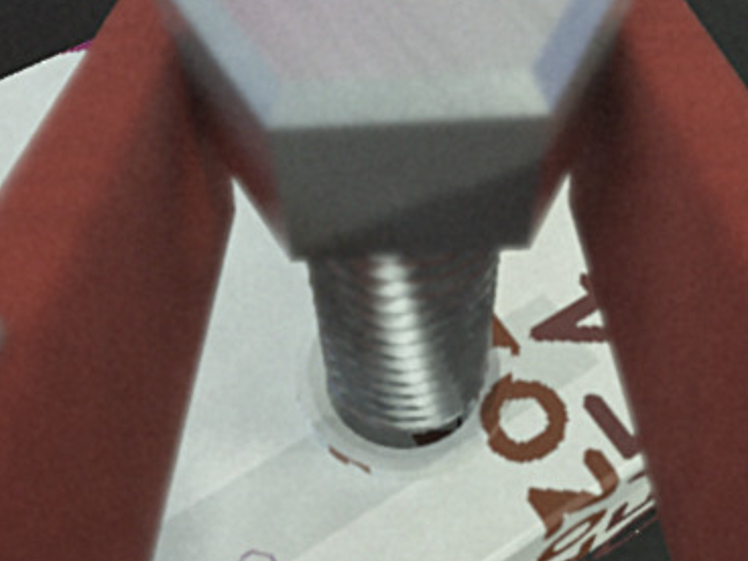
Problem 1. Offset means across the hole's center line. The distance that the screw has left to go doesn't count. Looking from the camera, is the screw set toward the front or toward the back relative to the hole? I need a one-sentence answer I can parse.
It is set toward the front.
